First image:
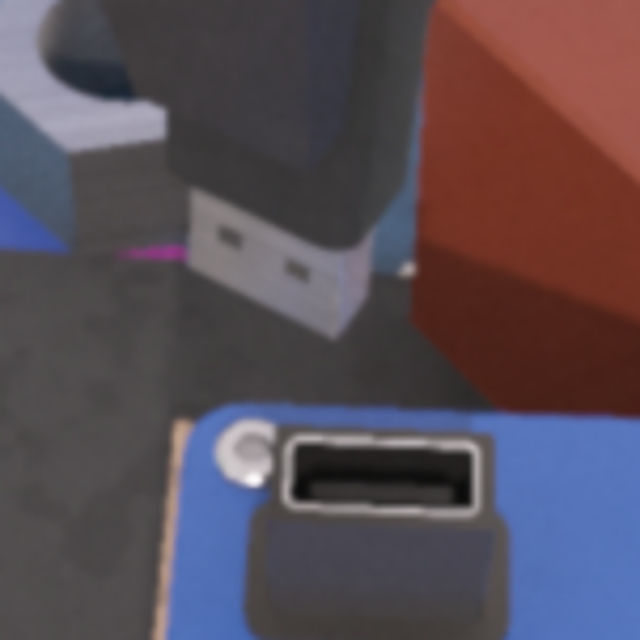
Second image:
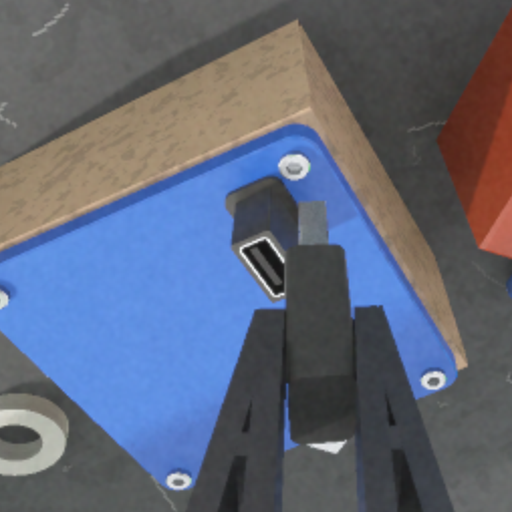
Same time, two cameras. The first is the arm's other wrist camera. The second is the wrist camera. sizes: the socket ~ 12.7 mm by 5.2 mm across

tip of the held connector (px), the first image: (276, 282)
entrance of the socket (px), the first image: (382, 475)
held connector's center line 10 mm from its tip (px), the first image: (283, 191)
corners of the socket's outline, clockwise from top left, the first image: (292, 440), (475, 447), (475, 512), (288, 504)
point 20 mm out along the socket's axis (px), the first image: (391, 302)
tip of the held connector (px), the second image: (312, 228)
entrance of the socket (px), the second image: (270, 267)
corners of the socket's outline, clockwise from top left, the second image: (239, 249), (266, 237), (300, 285), (275, 296)
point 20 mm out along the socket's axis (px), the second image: (266, 348)
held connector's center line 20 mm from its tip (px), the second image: (317, 314)
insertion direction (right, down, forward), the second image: [-0.12, -0.54, 0.83]
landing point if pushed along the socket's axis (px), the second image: (311, 210)
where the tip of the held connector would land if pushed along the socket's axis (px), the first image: (277, 325)

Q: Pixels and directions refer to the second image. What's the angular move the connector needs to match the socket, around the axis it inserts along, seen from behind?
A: 27 degrees counterclockwise

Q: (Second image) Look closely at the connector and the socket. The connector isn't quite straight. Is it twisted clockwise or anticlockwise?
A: clockwise

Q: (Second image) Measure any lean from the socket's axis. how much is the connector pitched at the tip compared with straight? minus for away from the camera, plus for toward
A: +3°

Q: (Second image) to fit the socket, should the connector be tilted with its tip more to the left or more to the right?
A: right

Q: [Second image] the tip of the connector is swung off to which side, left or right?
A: left

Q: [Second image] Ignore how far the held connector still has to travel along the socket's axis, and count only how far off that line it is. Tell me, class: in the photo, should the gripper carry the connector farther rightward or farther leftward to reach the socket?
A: It should carry it farther leftward.

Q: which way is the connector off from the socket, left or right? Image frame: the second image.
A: right

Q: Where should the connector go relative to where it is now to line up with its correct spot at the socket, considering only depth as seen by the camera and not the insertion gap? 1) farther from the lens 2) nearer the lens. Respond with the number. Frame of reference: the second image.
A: 1

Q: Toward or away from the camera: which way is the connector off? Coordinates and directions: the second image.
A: Toward the camera
